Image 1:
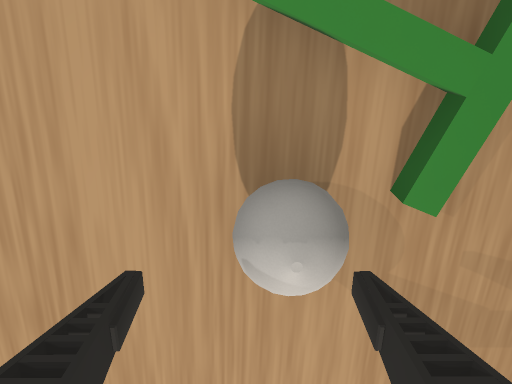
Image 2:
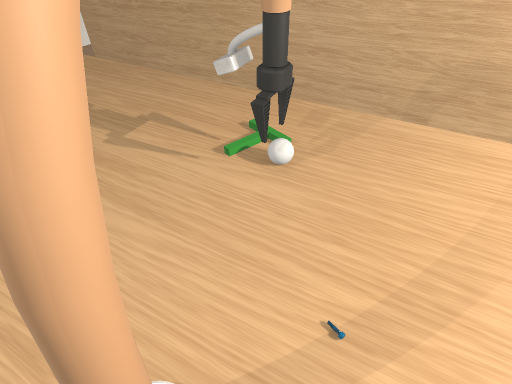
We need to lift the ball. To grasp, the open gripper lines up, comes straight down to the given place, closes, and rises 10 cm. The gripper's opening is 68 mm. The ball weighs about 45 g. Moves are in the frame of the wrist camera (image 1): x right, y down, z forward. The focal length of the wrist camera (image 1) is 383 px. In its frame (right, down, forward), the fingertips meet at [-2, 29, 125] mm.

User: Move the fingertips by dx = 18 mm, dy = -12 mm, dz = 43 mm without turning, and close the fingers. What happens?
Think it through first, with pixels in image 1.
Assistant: Open fingertips: [214, 232] and [369, 232]
Their height above the table: 32 mm
Way in: clear.
The fingers overlap it by 21 mm from their tips.
Width at the pads: 50 mm
Once gripped, the pads press on it about 10° from head-on.
Weight: about 45 g
Center of mass: [290, 236], 5 mm horizontally from the middle of where it's gripped
The pads can hold that.
Answer: It's held firmly, and lifts cleanly.

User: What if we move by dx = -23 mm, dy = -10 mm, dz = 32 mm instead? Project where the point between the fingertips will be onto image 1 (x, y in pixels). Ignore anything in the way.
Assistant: [192, 238]

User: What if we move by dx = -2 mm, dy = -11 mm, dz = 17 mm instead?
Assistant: [243, 241]

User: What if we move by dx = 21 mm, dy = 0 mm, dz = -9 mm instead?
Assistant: [317, 289]

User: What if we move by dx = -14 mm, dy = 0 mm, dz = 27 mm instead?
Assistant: [213, 266]

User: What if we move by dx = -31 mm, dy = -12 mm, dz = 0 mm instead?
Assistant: [154, 245]

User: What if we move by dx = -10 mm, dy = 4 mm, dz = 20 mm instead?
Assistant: [223, 281]

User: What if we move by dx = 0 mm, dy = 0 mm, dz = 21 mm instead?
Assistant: [249, 269]
